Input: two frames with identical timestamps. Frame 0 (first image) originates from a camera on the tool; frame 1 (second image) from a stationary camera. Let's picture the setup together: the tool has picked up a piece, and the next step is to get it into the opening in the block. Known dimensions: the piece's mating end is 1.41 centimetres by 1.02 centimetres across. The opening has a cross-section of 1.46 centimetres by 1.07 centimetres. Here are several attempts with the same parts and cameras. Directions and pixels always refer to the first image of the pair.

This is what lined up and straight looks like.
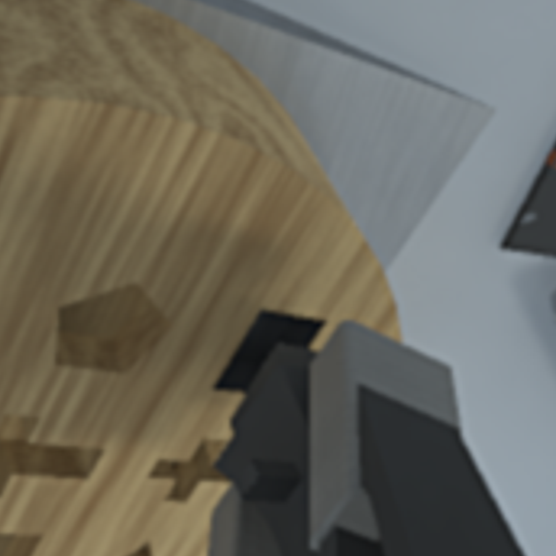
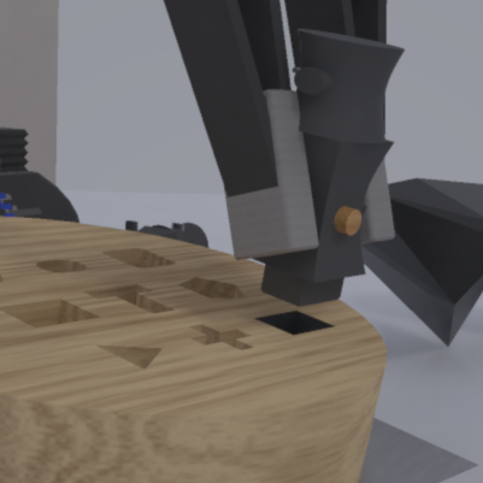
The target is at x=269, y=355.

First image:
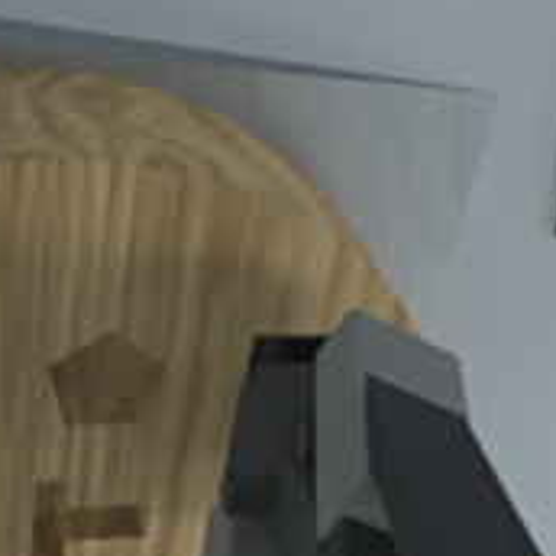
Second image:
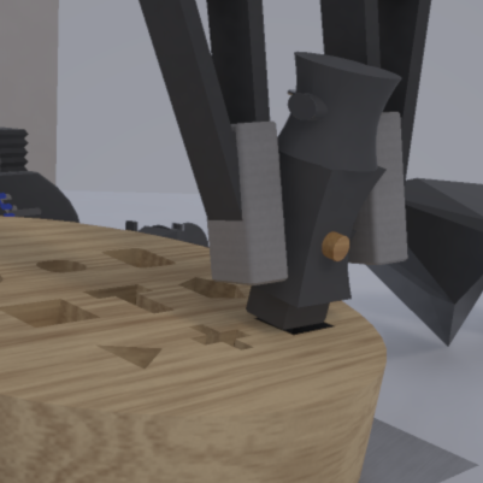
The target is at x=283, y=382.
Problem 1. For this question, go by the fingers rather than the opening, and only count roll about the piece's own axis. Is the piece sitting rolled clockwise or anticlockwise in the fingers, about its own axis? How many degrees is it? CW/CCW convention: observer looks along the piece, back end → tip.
anticlockwise, 15°
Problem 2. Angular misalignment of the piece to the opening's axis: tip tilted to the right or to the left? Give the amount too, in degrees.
left, 3°
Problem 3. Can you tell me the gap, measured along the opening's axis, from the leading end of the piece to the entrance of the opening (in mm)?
1.3 mm

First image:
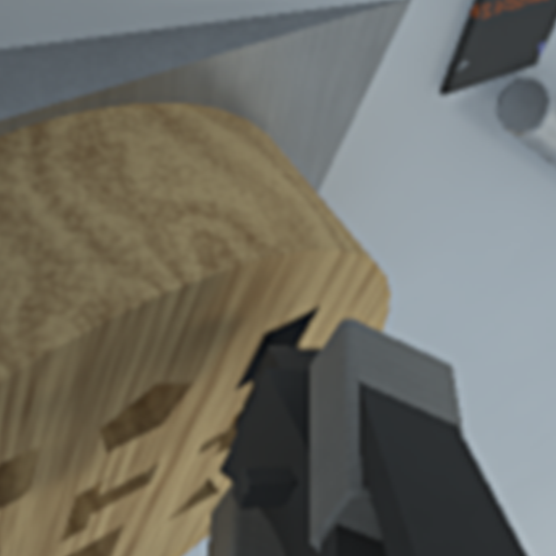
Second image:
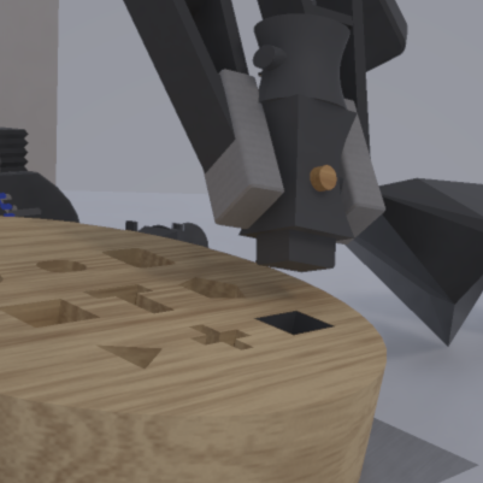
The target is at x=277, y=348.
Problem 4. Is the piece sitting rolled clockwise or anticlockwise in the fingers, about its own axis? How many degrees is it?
anticlockwise, 8°
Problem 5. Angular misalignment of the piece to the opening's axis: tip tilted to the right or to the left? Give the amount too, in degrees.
right, 10°
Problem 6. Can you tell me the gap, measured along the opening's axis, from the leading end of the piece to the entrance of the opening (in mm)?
8.5 mm

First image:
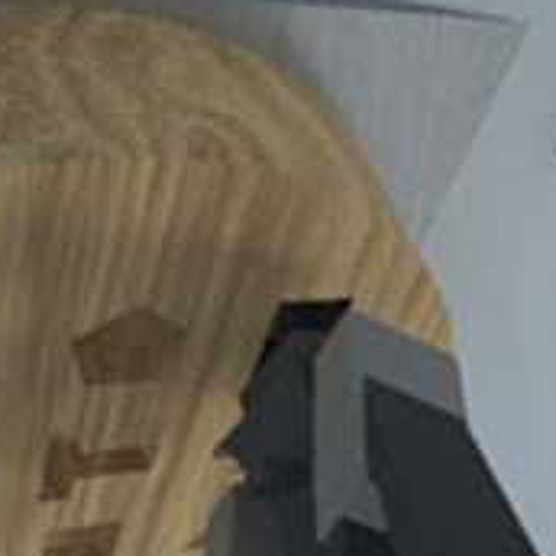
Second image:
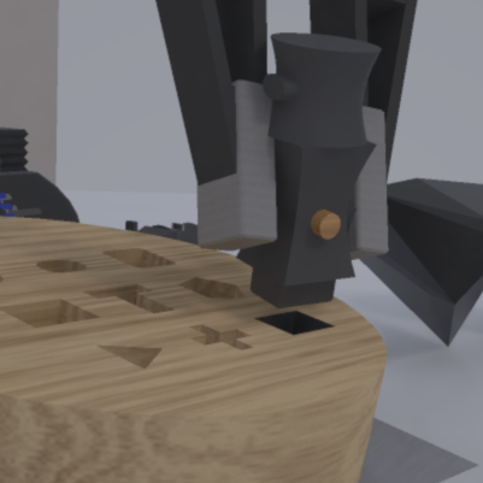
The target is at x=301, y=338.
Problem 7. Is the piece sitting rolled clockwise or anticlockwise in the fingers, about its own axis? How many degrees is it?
0°
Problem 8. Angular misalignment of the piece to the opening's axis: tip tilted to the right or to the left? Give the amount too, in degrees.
right, 3°
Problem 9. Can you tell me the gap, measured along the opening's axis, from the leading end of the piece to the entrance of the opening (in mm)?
4.7 mm
